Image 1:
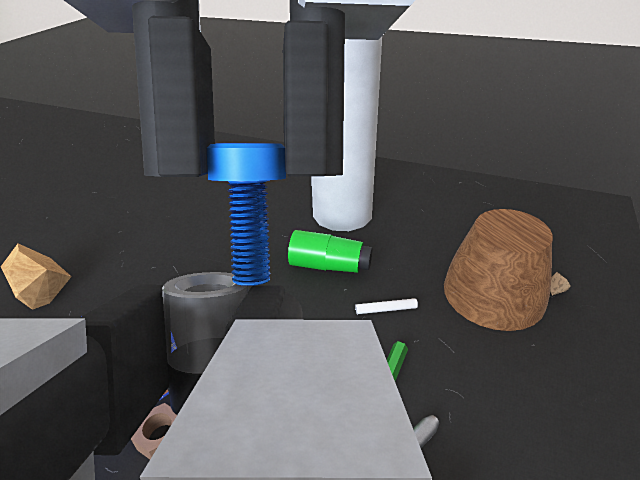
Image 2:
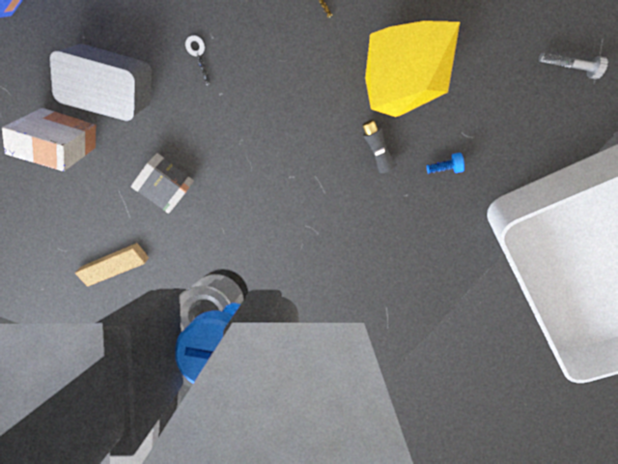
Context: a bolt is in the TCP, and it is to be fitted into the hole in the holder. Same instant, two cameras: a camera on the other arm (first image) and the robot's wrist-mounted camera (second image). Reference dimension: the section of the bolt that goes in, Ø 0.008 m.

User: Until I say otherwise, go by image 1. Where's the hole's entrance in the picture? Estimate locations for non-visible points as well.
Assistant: (206, 282)
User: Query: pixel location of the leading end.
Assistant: (251, 280)
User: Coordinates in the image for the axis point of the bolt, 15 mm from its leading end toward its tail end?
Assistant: (248, 208)
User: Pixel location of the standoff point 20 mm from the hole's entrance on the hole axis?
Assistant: (201, 184)
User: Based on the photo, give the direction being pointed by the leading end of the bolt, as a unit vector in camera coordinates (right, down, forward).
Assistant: [0.01, 0.98, 0.20]
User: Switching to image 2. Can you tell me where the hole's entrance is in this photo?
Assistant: (202, 316)
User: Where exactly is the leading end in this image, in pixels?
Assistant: (235, 316)
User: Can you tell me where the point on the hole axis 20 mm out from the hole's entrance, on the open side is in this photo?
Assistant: (178, 342)
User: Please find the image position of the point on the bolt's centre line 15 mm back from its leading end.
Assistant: (223, 334)
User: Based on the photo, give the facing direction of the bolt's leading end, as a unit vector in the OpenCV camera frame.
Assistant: [0.03, -0.10, 1.00]
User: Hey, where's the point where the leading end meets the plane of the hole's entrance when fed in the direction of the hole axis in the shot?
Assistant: (235, 316)
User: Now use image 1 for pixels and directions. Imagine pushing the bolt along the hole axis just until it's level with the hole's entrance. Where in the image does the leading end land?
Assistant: (251, 281)
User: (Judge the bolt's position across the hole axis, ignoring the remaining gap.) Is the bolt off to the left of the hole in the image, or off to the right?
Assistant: It's off to the right.
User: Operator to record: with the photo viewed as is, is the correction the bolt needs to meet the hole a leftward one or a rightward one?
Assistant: Leftward
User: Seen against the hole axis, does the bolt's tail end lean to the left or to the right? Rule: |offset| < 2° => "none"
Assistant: none
